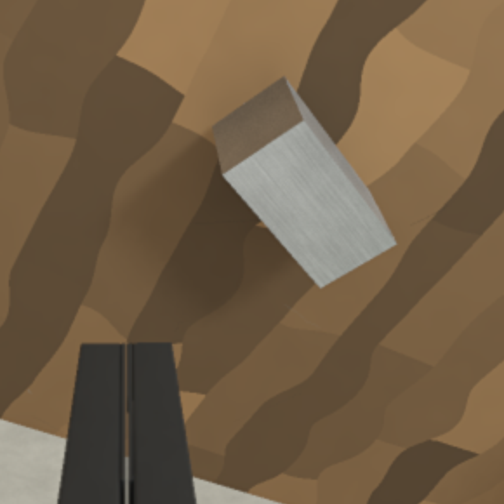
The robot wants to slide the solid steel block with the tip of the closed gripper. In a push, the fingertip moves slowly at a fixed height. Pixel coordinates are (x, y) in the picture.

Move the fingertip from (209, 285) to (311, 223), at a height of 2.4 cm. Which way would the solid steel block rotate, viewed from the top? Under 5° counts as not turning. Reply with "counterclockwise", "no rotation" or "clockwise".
counterclockwise

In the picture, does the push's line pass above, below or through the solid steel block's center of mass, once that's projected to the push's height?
Below it

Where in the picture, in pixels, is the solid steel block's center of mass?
(302, 183)

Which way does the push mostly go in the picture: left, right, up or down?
right
